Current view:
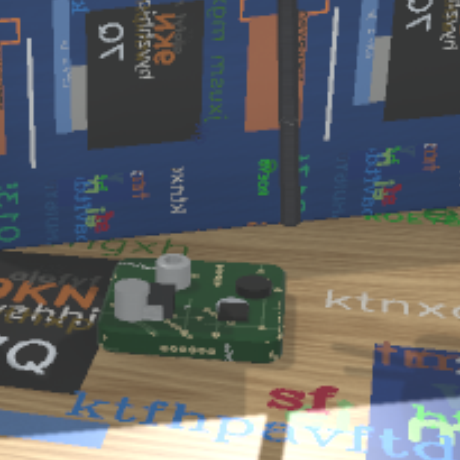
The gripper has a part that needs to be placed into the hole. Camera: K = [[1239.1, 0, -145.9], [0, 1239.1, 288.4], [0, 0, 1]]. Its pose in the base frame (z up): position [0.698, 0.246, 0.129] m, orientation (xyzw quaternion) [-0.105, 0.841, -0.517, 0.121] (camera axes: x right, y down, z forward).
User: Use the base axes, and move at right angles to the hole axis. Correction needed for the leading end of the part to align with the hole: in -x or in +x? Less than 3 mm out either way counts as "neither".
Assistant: +x
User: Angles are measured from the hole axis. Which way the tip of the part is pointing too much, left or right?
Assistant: It points too much to the right.
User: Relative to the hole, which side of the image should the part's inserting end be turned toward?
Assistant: Left
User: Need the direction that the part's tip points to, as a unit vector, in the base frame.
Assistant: [-0.07, 0.13, -0.99]
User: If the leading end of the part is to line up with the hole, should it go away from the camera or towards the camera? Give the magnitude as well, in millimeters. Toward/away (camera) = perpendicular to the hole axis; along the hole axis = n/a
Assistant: Away, 7.3 mm
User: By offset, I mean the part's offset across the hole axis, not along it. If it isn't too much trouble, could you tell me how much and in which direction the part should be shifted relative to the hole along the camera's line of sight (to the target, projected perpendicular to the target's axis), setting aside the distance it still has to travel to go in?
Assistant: 7.3 mm away from the camera
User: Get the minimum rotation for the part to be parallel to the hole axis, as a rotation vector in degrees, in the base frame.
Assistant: [-7, -4, 0]
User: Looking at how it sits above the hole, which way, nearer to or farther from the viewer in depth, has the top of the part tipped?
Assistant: Away from the viewer
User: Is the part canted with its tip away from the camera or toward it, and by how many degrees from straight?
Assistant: Tip toward the camera, 8°
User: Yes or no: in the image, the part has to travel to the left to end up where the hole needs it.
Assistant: Yes
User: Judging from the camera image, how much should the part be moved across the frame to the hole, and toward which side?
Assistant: 23.0 mm toward the left
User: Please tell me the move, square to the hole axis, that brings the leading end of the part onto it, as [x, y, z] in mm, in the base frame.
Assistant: [23.2, -6.6, 0.0]
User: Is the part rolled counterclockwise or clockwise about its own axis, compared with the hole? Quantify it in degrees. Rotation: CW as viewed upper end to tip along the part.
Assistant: Unclear from this view: somewhere between 37° clockwise and 16° counterclockwise. A closer look or another angle would help.
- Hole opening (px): (173, 259)
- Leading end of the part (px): (290, 224)
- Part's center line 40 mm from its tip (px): (287, 23)
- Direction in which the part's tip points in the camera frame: [0.12, 0.95, 0.30]
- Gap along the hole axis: 12.0 mm
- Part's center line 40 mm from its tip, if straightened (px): (303, 27)
